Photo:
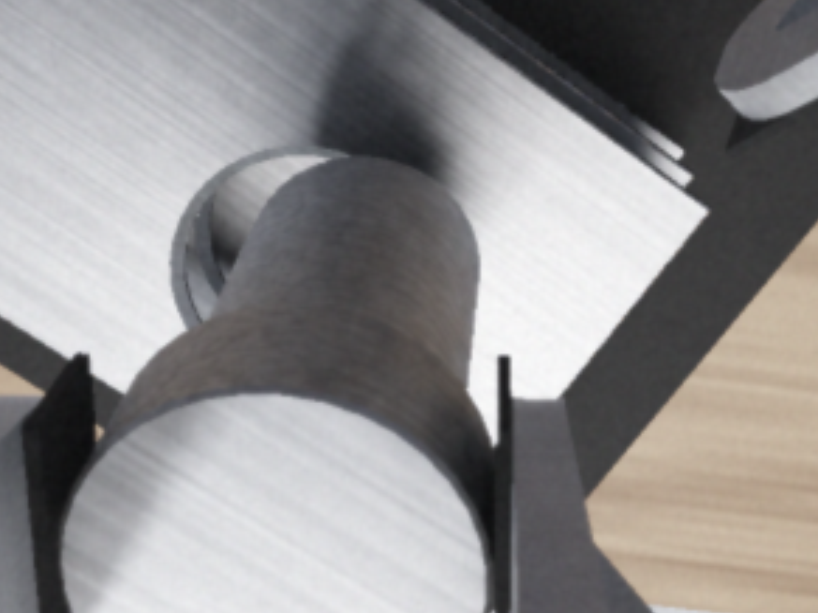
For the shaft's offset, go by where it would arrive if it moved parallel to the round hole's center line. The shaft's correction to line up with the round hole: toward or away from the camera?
Away
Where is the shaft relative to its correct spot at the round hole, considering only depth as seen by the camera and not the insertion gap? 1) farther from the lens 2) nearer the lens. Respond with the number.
2
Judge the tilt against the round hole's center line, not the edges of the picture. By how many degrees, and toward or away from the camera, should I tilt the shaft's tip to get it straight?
6 degrees, away from the camera.
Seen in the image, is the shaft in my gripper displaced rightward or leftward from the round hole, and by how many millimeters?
Rightward, 6.3 mm
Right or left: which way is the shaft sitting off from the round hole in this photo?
right
